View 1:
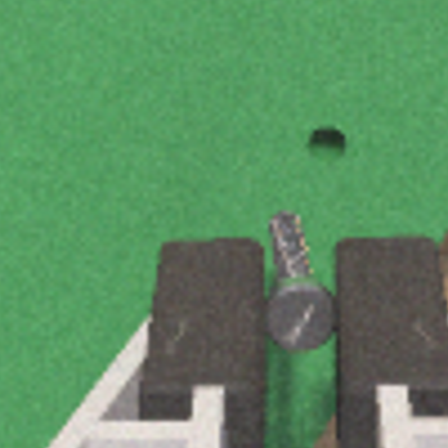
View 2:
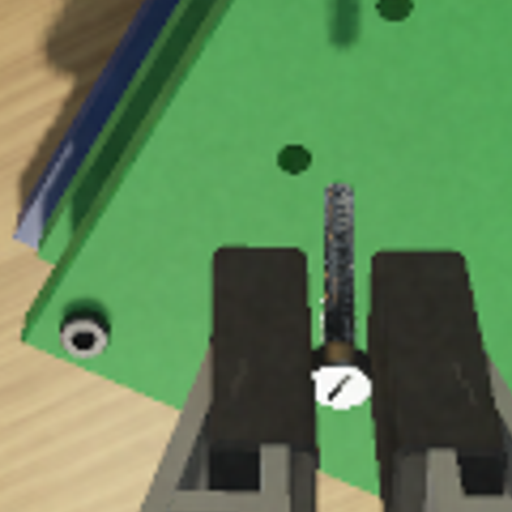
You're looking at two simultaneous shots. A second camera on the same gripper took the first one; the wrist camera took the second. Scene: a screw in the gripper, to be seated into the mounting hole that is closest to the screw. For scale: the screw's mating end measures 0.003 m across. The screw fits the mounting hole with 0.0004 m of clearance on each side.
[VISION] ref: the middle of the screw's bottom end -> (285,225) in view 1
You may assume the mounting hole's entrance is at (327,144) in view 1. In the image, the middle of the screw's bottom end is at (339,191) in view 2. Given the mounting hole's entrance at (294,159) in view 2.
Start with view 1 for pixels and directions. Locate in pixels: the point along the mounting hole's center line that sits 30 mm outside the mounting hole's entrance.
(335,300)

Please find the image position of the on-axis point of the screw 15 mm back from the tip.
(295,285)

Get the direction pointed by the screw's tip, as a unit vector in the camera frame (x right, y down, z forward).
[-0.05, -0.41, 0.91]

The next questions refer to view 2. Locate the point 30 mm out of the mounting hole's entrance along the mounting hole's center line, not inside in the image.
(306,375)

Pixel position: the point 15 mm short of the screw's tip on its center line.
(339,316)

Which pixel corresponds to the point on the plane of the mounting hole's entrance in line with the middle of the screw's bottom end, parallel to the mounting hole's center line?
(333,131)

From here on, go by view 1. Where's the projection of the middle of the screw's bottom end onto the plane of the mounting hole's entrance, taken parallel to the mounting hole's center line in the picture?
(285,179)

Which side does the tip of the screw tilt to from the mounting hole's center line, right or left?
Left

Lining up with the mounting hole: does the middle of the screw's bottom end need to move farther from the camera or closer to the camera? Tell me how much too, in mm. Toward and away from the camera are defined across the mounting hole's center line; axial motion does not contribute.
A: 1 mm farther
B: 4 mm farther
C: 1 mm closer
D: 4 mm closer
D

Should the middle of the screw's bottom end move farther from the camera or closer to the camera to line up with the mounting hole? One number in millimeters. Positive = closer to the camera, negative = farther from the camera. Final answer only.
4

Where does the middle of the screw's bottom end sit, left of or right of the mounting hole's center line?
Left

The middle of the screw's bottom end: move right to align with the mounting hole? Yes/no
Yes

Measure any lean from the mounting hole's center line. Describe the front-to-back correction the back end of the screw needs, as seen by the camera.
Leaning away from the camera

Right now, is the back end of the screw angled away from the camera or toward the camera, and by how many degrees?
Toward the camera, 8 degrees

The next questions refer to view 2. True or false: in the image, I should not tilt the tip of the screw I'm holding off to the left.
False

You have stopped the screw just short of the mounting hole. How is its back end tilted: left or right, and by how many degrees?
Left, 4°
